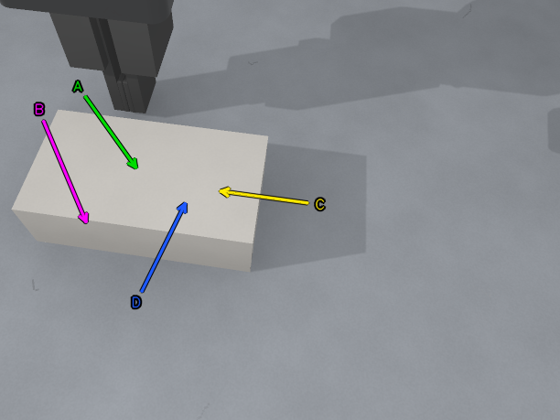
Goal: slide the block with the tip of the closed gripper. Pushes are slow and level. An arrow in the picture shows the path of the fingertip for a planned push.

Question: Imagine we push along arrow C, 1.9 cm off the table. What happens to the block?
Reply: It slides along with almost no turn.
